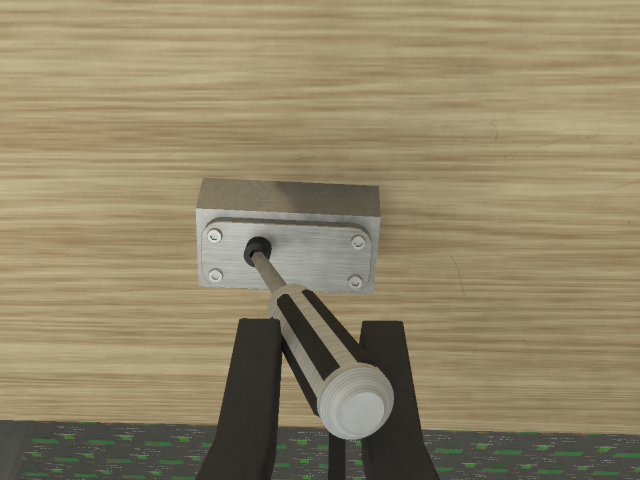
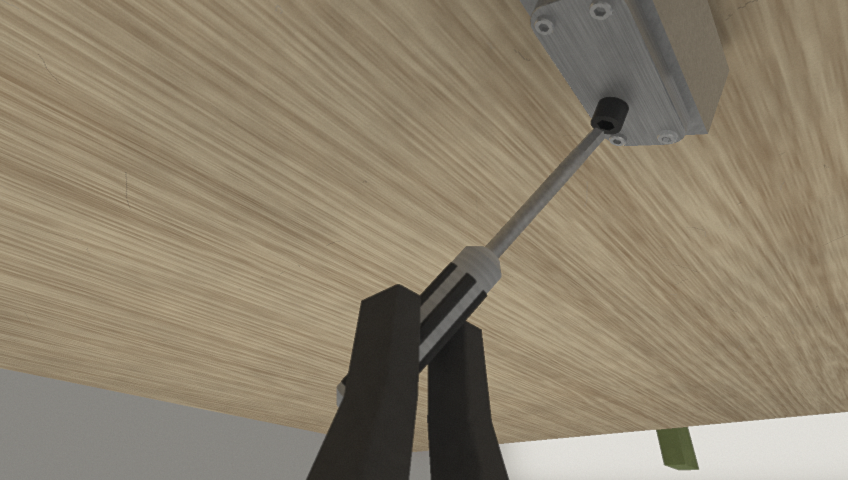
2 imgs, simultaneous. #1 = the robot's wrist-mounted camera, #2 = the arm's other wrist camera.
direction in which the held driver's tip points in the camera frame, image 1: [-0.26, -0.20, 0.94]
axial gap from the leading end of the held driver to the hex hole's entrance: 4 mm
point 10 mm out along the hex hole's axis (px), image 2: (595, 152)

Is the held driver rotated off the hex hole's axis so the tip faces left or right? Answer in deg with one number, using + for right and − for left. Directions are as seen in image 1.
-12
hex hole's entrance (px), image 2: (605, 125)
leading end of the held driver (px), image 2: (598, 133)

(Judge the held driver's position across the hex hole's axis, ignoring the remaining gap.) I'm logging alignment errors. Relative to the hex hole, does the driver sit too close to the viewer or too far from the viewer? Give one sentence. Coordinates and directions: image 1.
It sits too close to the viewer.

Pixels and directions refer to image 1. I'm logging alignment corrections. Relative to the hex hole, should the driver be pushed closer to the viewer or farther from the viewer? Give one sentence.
It should be pushed farther from the viewer.
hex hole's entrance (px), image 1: (256, 255)
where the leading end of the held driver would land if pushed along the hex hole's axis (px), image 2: (602, 123)
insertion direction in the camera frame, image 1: [0.01, -0.36, 0.93]

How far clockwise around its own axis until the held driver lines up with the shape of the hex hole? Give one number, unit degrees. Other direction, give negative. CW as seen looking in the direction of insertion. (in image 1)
2

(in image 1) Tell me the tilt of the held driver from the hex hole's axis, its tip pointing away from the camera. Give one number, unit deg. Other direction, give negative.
14

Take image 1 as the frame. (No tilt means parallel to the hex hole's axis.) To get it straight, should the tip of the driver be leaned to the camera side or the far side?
Lean it 14° to the camera side.
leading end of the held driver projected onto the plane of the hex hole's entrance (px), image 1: (259, 254)
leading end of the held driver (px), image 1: (258, 257)
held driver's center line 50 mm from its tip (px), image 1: (286, 300)
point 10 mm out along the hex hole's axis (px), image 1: (253, 266)

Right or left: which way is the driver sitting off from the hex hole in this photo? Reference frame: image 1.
right
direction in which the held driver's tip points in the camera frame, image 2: [0.67, -0.70, 0.23]
